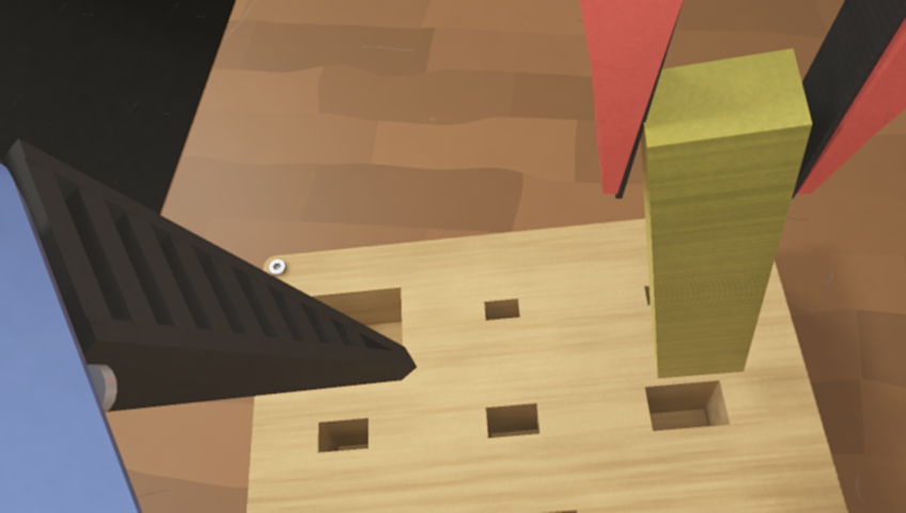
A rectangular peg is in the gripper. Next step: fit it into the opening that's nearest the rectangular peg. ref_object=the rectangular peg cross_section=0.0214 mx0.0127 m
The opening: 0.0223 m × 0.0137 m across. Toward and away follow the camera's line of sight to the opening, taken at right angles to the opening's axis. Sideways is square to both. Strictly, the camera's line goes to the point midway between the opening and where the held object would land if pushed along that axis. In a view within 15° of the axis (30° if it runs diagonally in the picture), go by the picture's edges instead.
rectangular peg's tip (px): (696, 351)
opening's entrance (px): (686, 405)
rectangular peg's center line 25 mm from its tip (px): (699, 318)
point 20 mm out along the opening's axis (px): (697, 382)
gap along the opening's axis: 34 mm
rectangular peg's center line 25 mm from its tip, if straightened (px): (714, 311)
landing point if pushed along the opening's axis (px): (678, 394)

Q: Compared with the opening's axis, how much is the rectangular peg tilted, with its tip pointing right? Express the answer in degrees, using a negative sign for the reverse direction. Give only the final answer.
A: 5

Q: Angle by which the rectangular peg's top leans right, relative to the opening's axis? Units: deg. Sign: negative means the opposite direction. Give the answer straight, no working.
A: -5

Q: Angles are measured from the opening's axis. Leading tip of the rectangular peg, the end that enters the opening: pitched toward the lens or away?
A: Away

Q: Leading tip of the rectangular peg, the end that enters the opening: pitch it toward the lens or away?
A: Toward the lens

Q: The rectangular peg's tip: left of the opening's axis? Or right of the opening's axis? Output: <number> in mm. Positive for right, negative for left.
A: -3

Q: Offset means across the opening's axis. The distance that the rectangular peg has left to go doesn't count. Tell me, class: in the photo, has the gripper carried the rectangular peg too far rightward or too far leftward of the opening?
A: It has carried it too far leftward.

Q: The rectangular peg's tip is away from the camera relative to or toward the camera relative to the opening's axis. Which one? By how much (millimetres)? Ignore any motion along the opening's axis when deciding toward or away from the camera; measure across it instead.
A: away, 2 mm

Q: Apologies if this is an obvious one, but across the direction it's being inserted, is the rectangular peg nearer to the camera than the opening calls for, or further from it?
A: further
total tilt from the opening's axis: 9°
